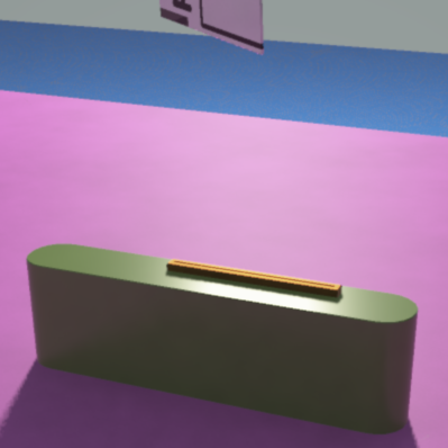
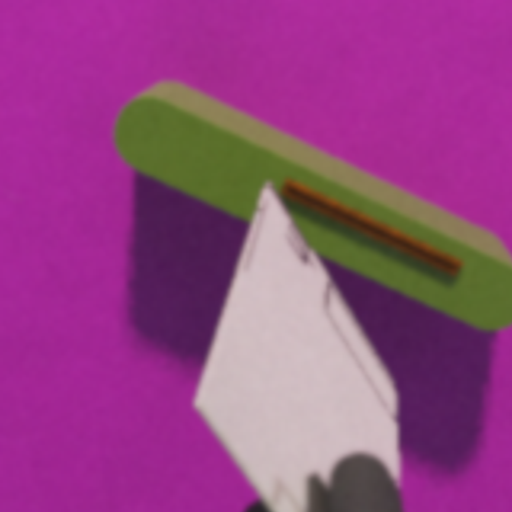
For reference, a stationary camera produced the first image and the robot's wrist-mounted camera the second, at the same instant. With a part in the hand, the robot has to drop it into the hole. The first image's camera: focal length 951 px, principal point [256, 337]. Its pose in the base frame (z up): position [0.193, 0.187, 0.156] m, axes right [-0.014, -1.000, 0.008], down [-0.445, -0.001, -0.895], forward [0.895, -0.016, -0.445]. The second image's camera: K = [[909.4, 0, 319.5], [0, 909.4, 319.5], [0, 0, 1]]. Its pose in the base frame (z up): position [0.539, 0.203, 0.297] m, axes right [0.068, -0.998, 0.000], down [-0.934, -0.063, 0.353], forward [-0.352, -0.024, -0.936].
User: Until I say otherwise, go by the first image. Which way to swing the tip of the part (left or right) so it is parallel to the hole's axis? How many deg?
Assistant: 2° left
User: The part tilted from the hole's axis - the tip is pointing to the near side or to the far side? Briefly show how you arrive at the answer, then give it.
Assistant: If it were straight, the part would be seen about 81° from end-on
It's seen about 76° from end-on
Its back end leans 81 - 76 = 5° to the near side, so its tip points to the far side
Answer: far side
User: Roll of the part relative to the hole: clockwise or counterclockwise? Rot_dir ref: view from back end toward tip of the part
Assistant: clockwise
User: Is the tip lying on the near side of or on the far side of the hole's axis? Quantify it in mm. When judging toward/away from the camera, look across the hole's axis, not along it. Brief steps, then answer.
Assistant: The first image: tip at [208, 34], hole at [252, 273]
The second image: tip at [333, 289], hole at [372, 229]
Let g be the gap along the axis, d the offset away from the first image's camera, and s the offset to the right in the first image
s ≈ -12.8 mm
In the first image it looks 68.2 mm out along the axis: 0.92 g + 0.38 d + 0.01 s = 68.2
In the second image it looks 10.8 mm out along the axis: 0.26 g - 0.93 d + 0.26 s = 10.8
Solving: g = 72.2 mm, d = 5.0 mm
Answer: 5.0 mm to the far side
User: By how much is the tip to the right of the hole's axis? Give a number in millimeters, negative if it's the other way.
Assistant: -12.8
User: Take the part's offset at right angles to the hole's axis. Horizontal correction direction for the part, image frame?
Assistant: right
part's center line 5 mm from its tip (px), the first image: [207, 16]
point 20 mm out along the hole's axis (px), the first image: [252, 213]
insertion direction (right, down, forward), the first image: [-0.01, 0.90, 0.45]
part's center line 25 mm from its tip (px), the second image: [328, 343]
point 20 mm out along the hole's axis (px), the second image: [376, 248]
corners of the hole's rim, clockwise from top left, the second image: [292, 188], [452, 264], [450, 268], [290, 192]
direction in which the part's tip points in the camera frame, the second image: [0.05, -0.44, 0.90]
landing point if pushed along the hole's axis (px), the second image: [329, 209]
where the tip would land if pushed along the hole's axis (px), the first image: [211, 267]
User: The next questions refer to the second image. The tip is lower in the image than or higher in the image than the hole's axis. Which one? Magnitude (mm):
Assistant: 5.8 mm higher
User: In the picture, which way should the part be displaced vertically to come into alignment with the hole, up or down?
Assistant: Down
